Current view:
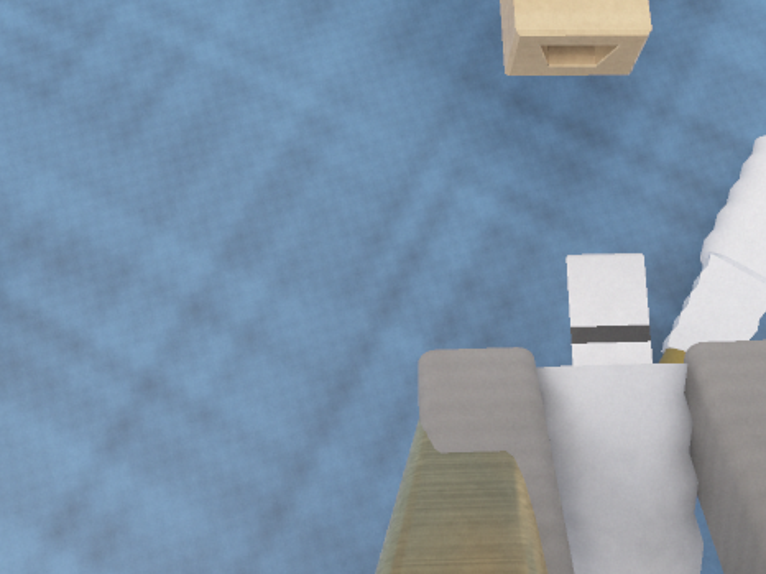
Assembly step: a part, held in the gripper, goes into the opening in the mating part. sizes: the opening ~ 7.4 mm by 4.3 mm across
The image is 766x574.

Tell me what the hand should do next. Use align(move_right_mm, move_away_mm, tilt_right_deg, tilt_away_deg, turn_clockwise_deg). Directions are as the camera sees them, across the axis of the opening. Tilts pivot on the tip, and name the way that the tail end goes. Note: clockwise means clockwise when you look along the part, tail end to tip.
align(-0.5, 2.1, 2, -9, 2)
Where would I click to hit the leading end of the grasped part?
(601, 256)
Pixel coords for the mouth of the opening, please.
(576, 56)
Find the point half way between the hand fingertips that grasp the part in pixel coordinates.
(606, 395)
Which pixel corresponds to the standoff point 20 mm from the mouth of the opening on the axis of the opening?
(596, 265)
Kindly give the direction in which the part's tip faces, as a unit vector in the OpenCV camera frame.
[-0.03, -0.96, 0.29]
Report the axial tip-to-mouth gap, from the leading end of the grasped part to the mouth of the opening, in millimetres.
20 mm
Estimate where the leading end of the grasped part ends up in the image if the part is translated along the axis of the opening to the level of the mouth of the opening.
(580, 45)
